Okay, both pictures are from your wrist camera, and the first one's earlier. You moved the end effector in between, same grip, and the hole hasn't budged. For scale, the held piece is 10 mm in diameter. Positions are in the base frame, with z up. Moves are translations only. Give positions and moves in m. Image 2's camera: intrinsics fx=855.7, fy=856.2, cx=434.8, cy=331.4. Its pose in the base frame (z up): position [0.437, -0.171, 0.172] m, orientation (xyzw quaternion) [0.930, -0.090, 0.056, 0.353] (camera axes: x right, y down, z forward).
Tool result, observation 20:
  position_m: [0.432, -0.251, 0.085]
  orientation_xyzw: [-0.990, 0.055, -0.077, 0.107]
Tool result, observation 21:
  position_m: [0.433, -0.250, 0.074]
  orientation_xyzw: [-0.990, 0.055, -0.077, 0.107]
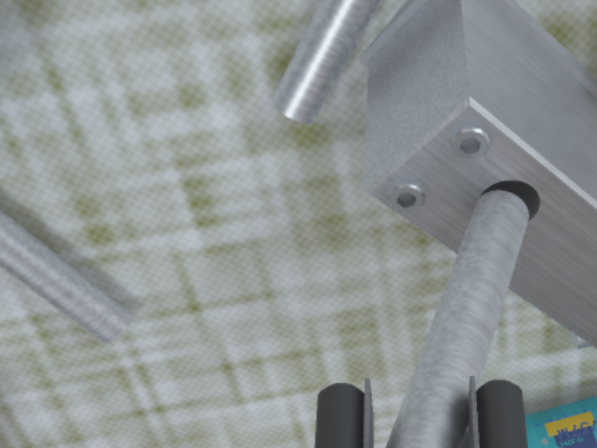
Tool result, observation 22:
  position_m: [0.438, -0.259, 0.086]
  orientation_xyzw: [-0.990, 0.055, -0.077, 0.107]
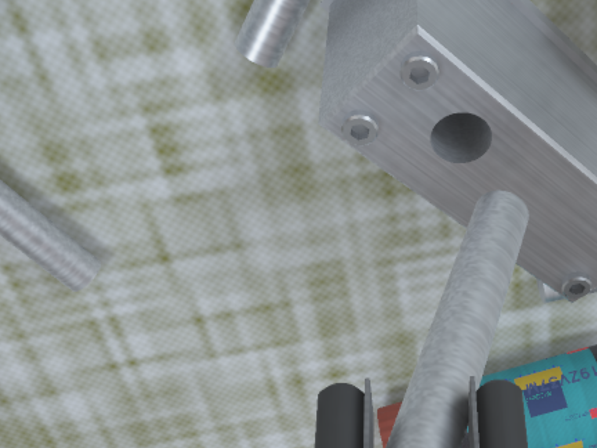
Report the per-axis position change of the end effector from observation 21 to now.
[0.005, -0.009, 0.012]
